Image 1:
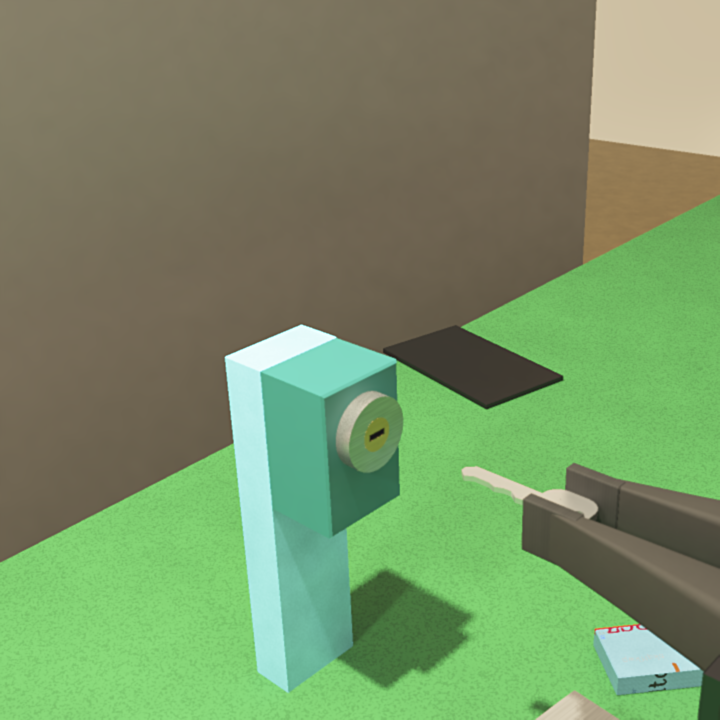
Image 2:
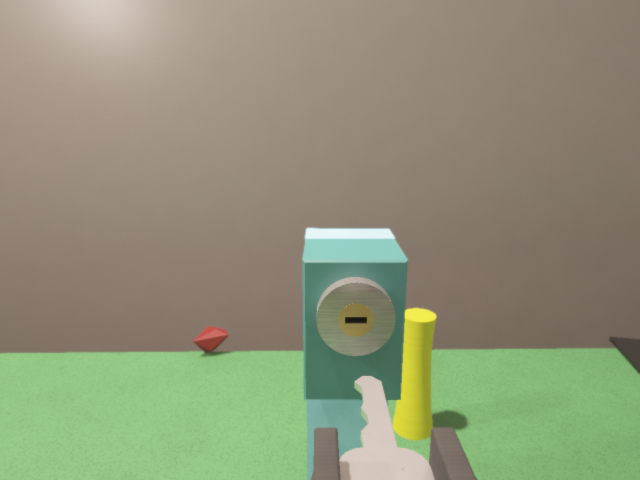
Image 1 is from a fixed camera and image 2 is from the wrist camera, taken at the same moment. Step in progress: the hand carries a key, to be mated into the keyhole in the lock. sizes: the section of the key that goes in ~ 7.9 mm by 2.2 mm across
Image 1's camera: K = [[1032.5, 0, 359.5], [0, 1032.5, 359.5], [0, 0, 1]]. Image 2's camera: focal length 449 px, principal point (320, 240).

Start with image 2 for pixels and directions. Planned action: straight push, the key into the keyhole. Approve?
Yes. It's lined up and straight, so push it straight in.
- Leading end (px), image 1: (463, 470)
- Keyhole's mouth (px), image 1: (376, 434)
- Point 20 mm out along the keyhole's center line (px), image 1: (416, 451)
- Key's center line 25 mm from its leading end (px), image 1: (521, 495)
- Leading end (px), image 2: (366, 379)
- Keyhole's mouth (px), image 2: (356, 320)
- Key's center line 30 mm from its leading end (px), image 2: (379, 449)
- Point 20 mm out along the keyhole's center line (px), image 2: (360, 344)
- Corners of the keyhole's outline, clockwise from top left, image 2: (345, 316), (367, 316), (366, 323), (344, 323)
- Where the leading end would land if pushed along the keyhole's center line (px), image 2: (356, 319)
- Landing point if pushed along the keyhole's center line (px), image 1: (377, 434)
